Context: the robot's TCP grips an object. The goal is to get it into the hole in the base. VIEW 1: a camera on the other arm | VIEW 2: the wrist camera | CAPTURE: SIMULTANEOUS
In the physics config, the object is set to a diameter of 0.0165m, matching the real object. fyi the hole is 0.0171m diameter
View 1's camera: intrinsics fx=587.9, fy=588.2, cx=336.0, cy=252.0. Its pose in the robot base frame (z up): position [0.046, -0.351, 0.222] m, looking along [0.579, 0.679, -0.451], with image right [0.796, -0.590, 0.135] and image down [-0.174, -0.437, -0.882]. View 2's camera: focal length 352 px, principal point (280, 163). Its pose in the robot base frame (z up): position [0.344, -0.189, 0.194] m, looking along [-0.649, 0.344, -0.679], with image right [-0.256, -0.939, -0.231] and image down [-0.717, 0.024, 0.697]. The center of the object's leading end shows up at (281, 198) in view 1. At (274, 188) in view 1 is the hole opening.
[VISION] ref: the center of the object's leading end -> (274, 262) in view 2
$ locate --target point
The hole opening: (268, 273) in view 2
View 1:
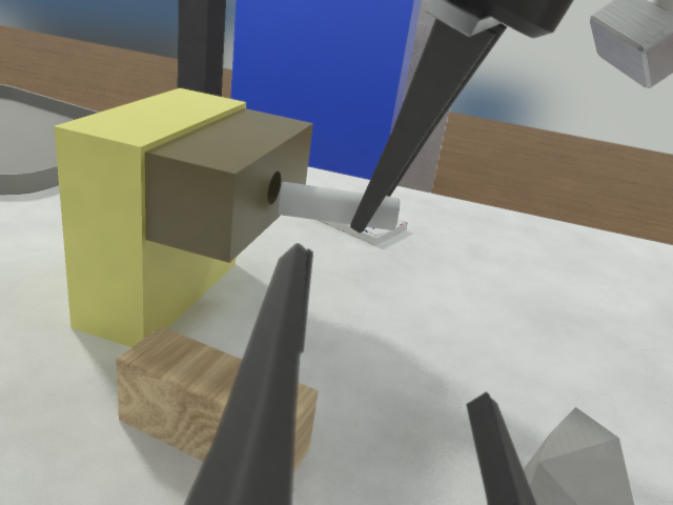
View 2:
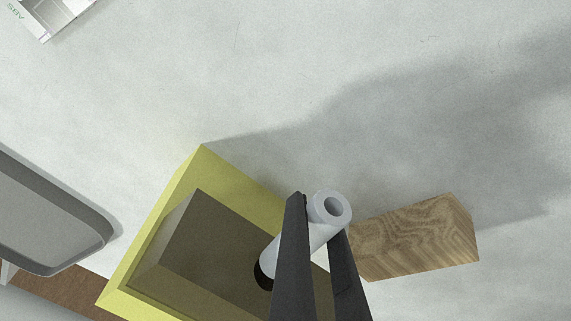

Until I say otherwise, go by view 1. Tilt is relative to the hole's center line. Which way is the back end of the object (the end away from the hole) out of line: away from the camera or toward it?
Away from the camera
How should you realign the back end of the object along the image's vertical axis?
Tilt it down
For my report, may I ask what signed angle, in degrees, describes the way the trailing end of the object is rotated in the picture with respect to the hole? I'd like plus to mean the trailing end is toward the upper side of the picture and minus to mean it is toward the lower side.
+6°
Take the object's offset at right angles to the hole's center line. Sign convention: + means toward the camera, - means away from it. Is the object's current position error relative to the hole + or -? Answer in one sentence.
The error is -.
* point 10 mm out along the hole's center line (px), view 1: (293, 192)
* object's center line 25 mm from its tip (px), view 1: (331, 205)
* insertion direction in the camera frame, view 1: [-0.95, -0.25, 0.20]
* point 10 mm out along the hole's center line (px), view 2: (280, 268)
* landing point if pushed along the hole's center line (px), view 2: (270, 265)
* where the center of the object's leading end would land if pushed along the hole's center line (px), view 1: (273, 196)
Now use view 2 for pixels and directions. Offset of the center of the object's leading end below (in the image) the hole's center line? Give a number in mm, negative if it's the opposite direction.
-3.4
